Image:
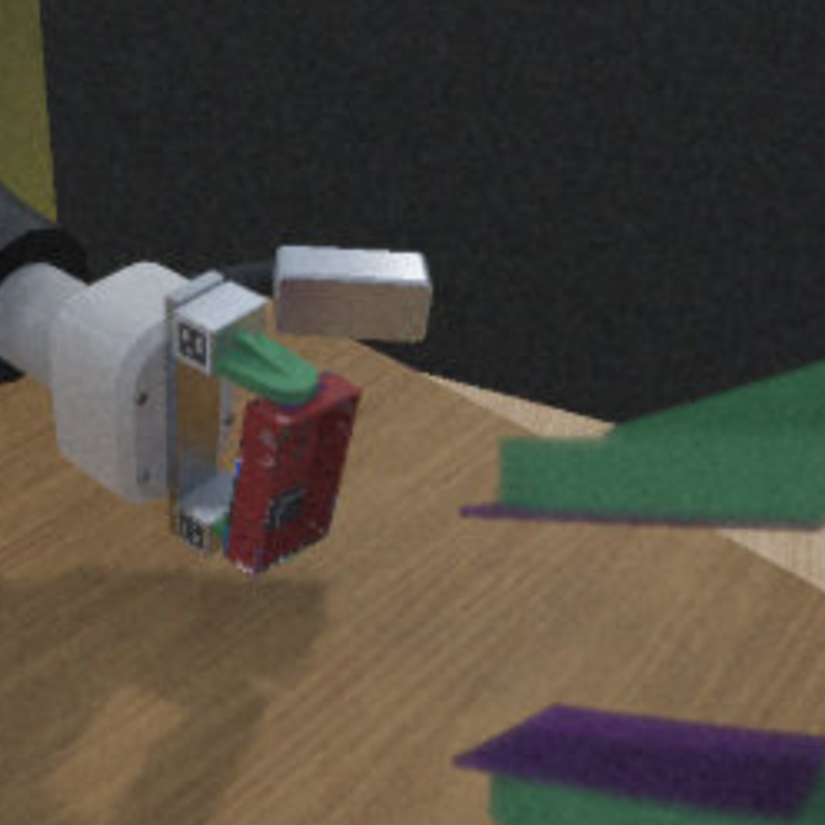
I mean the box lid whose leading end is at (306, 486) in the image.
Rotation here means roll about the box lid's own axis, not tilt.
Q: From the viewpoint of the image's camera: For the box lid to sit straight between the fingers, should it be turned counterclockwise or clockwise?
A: Counterclockwise
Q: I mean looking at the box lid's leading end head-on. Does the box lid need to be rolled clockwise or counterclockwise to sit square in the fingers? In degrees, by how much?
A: Counterclockwise, 8°
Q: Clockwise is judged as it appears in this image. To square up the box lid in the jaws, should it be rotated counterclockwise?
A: Yes
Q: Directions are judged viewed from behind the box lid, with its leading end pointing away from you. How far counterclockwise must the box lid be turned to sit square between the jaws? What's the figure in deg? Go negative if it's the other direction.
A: -8
